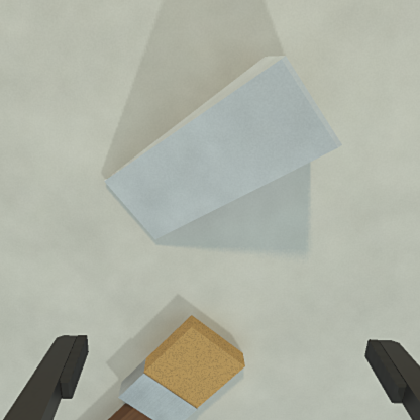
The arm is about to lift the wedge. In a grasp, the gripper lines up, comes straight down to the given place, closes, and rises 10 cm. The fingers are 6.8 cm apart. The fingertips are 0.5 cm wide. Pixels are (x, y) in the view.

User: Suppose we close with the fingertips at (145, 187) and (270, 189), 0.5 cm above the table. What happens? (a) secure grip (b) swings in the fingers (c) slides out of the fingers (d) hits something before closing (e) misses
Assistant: d
